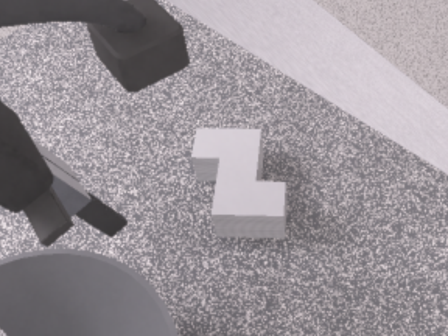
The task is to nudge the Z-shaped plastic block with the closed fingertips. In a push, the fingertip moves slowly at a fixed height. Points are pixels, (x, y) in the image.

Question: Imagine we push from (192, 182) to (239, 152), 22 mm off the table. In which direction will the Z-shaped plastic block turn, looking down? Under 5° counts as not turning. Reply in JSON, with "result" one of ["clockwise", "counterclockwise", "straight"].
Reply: {"result": "clockwise"}
